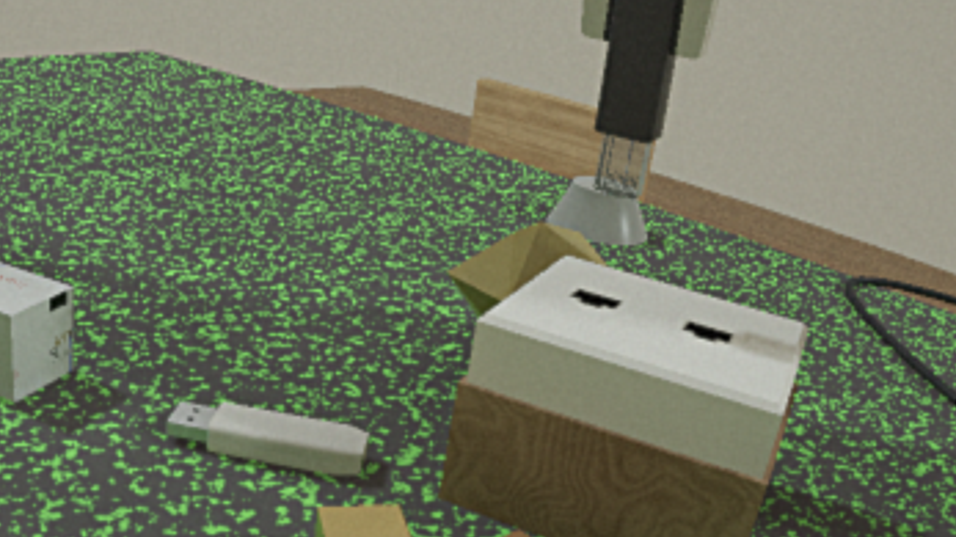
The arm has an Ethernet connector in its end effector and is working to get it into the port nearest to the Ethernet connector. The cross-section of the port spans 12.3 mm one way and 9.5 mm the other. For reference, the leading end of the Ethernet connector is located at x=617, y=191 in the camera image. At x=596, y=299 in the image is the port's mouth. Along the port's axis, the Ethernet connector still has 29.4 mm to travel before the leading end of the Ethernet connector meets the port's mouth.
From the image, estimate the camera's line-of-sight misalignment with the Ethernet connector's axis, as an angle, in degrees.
77

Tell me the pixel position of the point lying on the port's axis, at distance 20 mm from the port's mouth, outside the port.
x=611, y=227

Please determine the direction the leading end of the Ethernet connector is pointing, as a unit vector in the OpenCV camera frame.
[-0.12, 0.93, 0.33]

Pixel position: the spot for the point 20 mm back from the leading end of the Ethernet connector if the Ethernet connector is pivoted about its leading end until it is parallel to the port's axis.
x=631, y=115

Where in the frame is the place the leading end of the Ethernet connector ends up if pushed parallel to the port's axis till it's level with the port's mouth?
x=595, y=298

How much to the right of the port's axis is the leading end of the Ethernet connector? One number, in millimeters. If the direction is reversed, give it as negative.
0

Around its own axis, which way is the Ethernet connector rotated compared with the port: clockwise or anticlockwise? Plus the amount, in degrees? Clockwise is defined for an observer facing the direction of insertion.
Hard to tell from this view: somewhere between 7° clockwise and 22° anticlockwise. A closer look or another angle would help.
